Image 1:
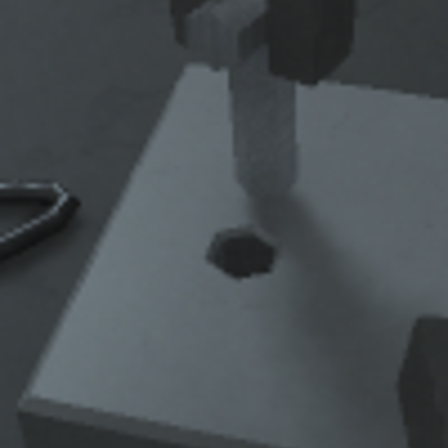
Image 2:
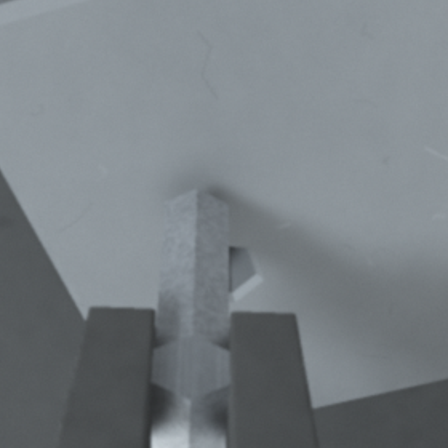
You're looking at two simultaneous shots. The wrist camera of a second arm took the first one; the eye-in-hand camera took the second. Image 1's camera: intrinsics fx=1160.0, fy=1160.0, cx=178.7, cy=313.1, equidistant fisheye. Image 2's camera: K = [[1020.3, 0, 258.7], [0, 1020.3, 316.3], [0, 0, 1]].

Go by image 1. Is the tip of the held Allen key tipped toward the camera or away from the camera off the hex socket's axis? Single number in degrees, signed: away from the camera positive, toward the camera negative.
-1
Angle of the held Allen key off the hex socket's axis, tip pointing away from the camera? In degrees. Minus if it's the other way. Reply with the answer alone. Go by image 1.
-1
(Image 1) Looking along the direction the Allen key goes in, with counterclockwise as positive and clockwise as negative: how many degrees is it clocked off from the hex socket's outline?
-19°
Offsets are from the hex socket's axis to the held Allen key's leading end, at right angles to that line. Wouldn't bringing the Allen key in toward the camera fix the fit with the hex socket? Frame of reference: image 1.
Yes
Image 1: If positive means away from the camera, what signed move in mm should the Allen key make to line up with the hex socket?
-12.5 mm
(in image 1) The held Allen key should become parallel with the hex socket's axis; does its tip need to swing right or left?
Left
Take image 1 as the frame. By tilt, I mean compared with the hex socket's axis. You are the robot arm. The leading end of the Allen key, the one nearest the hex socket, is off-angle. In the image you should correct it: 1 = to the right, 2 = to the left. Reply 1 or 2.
2
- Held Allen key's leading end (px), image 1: (266,182)
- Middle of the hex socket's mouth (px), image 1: (244,251)
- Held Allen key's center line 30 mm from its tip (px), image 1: (258,12)
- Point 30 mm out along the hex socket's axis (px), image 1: (240,83)
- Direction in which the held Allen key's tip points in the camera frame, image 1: [0.08, 0.69, 0.71]
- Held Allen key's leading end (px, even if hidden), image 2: (196,214)
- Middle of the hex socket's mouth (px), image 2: (222,273)
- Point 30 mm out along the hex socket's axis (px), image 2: (231,440)
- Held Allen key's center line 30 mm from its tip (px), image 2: (190,386)
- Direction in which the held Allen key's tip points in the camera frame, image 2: [-0.02, -0.70, 0.72]
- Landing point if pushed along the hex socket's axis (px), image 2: (196,203)
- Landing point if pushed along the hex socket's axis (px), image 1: (266,194)
